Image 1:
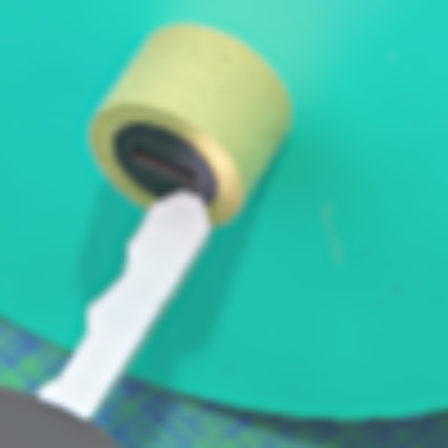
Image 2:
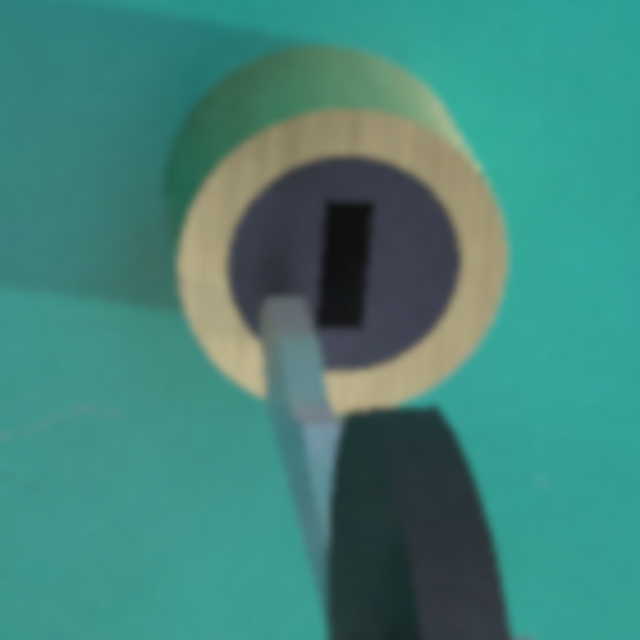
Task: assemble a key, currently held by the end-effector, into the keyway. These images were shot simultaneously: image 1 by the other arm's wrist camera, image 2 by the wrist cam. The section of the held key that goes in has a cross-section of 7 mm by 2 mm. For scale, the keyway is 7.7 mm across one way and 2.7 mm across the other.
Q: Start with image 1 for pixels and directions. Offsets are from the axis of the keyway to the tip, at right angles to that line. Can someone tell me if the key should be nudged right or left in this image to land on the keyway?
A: It should be nudged left.

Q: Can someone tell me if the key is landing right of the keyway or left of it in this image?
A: It's landing right of it.

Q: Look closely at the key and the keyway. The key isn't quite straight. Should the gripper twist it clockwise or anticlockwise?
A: clockwise

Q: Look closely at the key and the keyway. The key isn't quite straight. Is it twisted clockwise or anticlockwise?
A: anticlockwise

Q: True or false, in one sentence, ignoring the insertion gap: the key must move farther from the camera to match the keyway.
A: False, it must not move farther from the camera.

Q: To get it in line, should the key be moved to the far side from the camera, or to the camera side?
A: To the camera side, 2.2 mm.

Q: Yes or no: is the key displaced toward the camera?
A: No
